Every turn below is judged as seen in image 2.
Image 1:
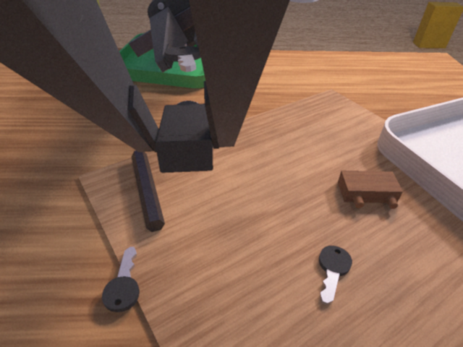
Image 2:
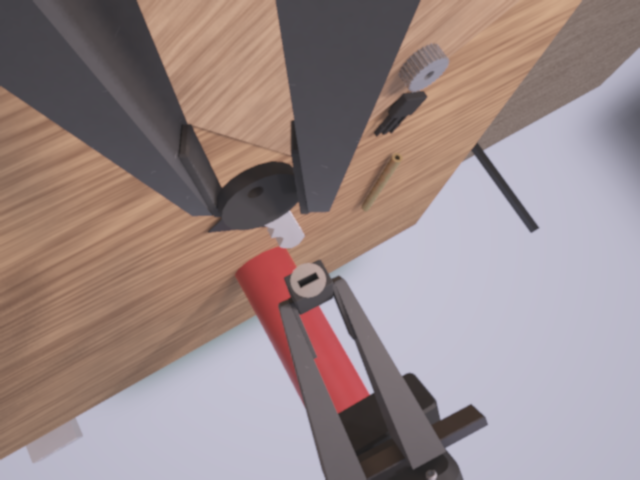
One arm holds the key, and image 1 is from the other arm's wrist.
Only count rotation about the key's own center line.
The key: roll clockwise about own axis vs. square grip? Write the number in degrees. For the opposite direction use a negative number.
-26
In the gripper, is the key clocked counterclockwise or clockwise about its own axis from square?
counterclockwise
